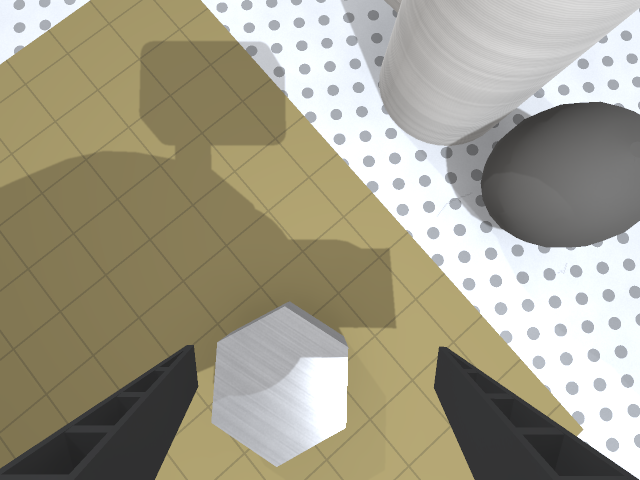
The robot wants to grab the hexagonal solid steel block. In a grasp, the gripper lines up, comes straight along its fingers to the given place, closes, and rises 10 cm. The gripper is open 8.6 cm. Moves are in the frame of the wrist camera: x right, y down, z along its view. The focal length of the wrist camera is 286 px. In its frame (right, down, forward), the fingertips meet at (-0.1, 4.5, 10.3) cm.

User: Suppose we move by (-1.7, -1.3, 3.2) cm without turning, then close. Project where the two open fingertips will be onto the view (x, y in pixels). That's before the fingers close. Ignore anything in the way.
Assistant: (190, 308) and (373, 310)

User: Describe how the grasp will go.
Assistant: It slips out as the fingers close.

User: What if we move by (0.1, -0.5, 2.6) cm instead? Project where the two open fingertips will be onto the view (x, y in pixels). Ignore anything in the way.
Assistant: (222, 328) and (414, 329)

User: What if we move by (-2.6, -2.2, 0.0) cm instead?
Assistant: (123, 304) and (363, 306)

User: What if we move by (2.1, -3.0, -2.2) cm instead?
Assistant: (235, 295) and (542, 297)
